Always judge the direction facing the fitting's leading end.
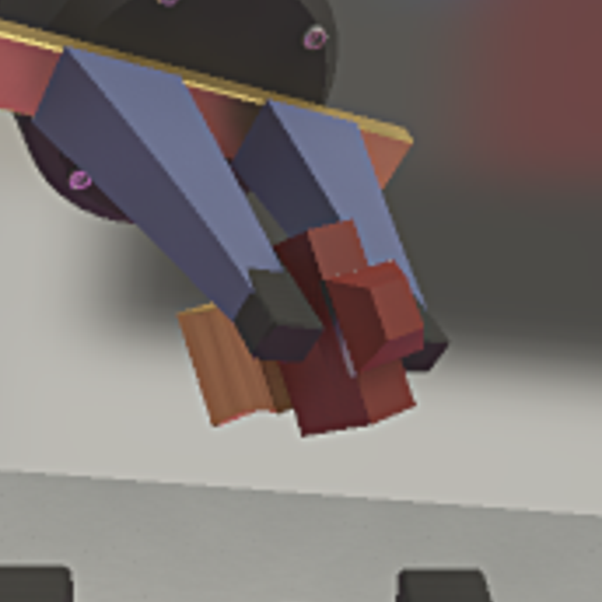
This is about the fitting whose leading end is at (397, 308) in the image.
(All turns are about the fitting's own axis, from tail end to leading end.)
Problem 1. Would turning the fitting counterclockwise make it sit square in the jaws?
No
